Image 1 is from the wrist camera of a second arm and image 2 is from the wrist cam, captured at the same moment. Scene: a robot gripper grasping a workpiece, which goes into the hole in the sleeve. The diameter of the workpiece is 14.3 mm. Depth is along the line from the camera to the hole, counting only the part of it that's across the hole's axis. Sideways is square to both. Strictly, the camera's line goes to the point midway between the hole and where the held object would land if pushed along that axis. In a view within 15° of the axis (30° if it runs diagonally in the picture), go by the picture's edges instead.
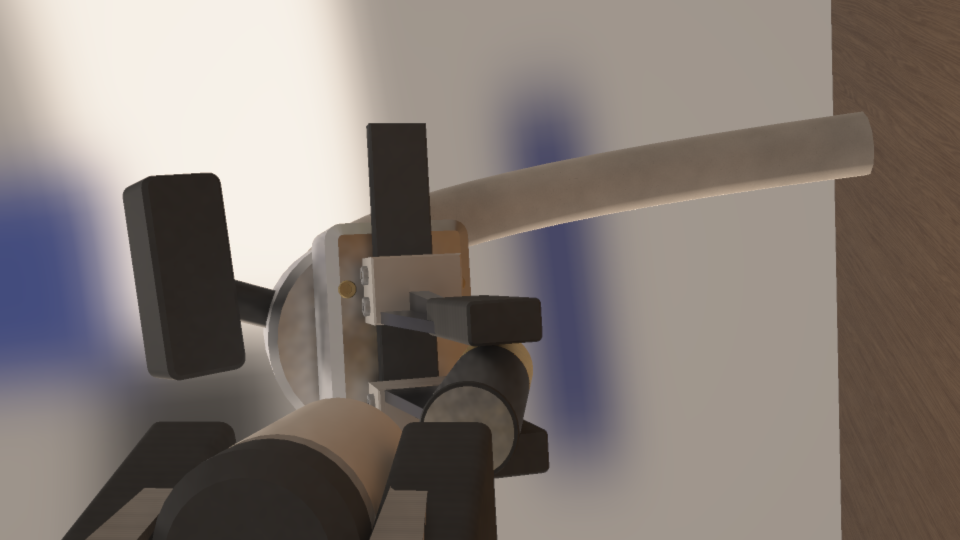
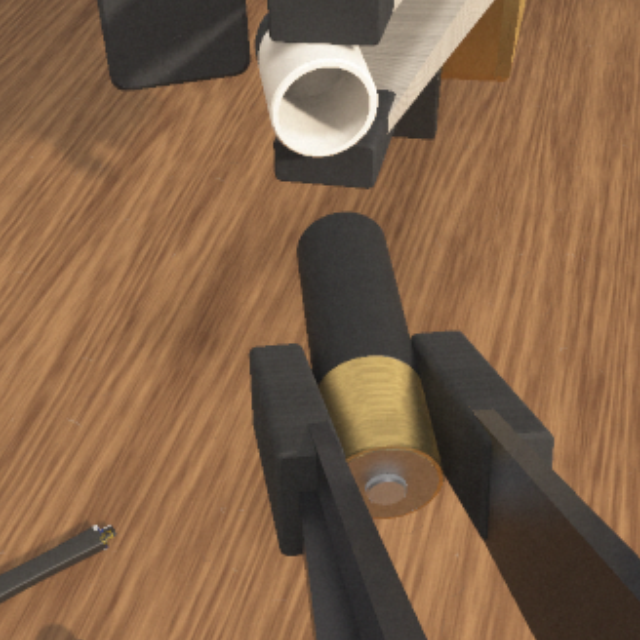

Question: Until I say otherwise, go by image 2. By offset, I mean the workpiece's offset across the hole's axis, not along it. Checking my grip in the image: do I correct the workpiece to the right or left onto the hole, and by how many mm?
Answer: Right, 3.7 mm

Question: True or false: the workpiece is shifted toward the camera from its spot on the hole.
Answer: False

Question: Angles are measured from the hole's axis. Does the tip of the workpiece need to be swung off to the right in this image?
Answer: No.

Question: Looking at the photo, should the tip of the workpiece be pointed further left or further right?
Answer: It should be pointed further left.

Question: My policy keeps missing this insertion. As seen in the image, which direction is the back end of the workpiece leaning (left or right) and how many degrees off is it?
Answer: Left, 3 degrees
